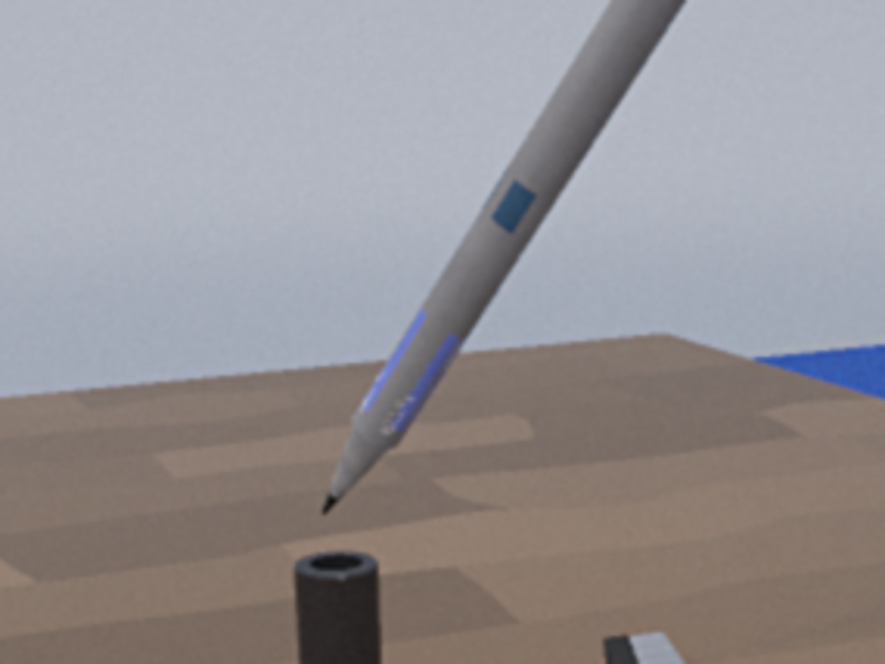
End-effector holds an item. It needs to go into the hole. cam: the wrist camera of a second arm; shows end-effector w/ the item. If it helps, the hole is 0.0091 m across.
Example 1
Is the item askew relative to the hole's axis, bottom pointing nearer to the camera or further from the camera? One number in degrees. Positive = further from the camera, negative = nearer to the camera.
18.3
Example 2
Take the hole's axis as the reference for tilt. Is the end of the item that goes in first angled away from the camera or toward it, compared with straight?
away
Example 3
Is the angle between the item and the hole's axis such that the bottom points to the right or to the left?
Left
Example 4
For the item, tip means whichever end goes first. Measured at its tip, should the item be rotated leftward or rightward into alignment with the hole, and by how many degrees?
Rightward, 30.4°
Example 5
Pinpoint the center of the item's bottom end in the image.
[323, 513]
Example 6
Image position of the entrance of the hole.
[336, 562]
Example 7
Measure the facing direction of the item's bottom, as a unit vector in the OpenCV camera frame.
[-0.49, 0.66, 0.57]
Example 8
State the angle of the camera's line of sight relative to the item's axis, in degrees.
61.0
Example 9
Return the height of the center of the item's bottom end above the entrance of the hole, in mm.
9.2
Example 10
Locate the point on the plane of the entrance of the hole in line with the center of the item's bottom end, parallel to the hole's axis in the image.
[326, 567]
